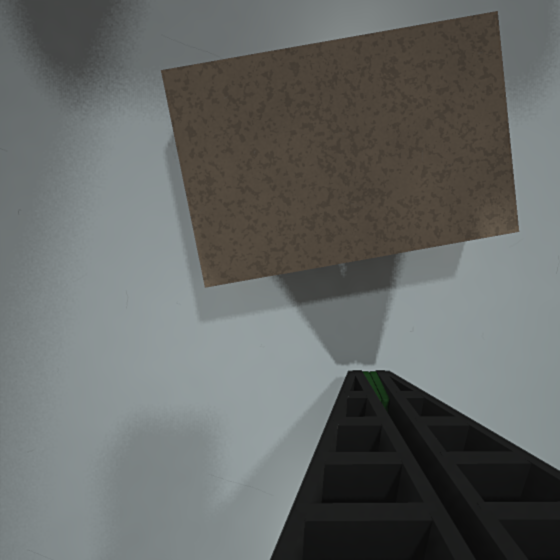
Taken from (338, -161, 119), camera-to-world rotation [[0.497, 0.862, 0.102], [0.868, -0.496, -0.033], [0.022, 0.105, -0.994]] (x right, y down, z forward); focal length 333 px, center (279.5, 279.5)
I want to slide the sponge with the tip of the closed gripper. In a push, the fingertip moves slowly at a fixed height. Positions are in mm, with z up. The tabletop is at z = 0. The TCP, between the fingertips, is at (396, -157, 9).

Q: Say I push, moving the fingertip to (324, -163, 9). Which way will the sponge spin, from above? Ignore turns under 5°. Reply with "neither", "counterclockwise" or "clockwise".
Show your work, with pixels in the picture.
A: The push goes from (366, 385) to (246, 209).
In the picture, it goes mostly up.
The center of mass is at (337, 164).
The push's line passes left of the center of mass.
Pushing up, left of the center of mass, turns it clockwise.
Answer: clockwise

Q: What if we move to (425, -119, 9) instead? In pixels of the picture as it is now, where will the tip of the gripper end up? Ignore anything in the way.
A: (499, 400)
